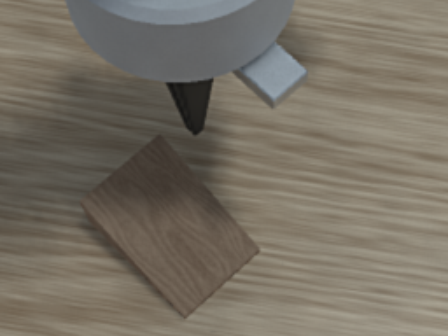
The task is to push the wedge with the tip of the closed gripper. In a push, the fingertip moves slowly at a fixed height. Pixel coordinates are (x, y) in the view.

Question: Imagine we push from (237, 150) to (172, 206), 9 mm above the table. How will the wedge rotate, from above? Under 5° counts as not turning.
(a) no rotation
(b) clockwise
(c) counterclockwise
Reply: a
